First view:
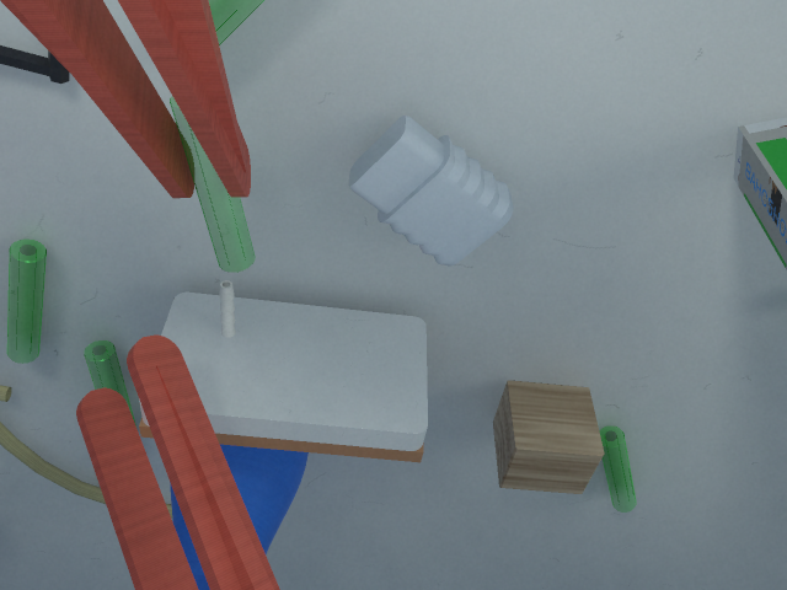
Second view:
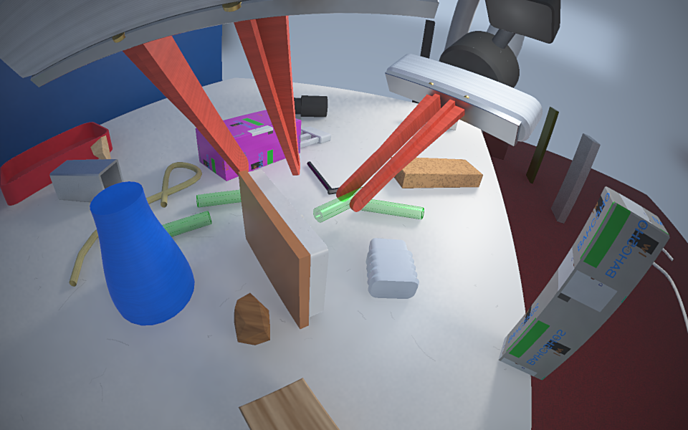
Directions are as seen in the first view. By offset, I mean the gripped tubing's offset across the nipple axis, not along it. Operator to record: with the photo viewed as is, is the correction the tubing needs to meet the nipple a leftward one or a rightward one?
Leftward

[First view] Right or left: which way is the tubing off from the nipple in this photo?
It's off to the right.

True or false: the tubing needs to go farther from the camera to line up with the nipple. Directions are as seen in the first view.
True

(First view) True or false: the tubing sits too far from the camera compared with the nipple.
False

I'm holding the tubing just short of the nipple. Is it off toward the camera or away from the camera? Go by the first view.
It's off toward the camera.

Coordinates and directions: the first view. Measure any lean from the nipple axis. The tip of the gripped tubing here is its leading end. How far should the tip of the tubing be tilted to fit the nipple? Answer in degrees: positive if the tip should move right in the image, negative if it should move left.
-11°

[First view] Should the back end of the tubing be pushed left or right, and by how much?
Right, 11°
